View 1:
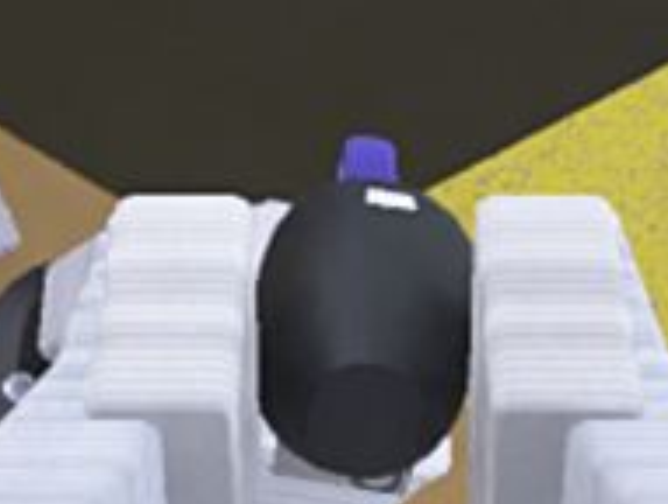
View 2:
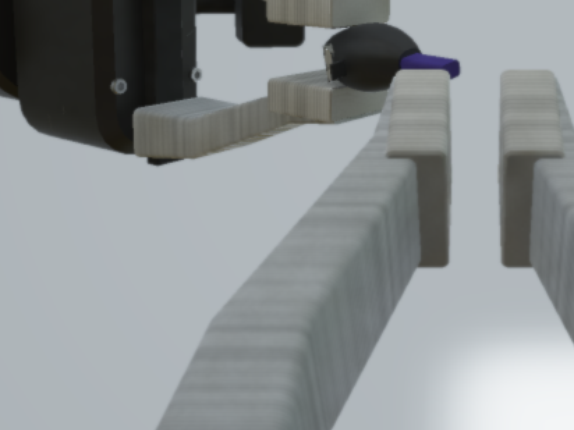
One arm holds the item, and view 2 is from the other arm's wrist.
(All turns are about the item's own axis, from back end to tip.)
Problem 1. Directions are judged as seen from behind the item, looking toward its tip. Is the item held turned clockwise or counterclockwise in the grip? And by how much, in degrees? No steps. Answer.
11 deg clockwise
